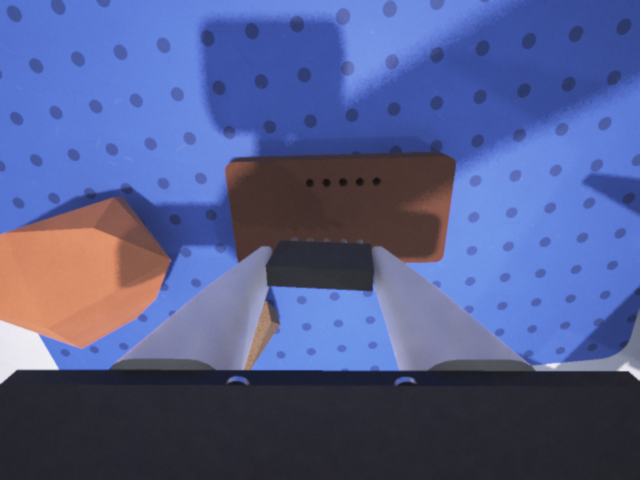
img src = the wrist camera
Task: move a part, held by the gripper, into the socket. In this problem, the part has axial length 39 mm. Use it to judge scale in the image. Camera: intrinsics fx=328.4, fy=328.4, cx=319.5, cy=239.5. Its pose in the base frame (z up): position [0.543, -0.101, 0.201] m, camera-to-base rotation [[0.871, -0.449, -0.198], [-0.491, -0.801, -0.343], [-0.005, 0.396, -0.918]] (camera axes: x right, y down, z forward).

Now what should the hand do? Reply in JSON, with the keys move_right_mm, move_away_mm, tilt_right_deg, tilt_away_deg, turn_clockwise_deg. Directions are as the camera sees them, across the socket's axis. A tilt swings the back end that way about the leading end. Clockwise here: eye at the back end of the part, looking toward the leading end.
{"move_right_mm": 11.2, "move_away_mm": -25.9, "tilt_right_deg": 5, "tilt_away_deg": 3, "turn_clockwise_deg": -2}
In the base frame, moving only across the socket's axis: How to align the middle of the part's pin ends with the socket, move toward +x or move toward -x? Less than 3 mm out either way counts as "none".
+x
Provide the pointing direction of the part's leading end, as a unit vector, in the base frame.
[0.06, -0.07, -1.00]
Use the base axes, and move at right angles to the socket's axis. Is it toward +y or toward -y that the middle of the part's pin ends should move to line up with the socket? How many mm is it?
19.8 mm +y
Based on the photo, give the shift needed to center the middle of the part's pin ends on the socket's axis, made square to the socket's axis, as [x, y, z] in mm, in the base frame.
[20.1, 19.8, 0.0]
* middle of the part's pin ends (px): (326, 241)
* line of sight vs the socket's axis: 14°
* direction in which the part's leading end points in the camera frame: [0.10, -0.36, 0.93]
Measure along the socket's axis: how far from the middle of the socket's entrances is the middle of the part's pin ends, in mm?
Unclear from nearly end-on: about 0 to 14 mm. A side view would settle it.
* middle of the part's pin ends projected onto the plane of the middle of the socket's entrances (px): (326, 234)
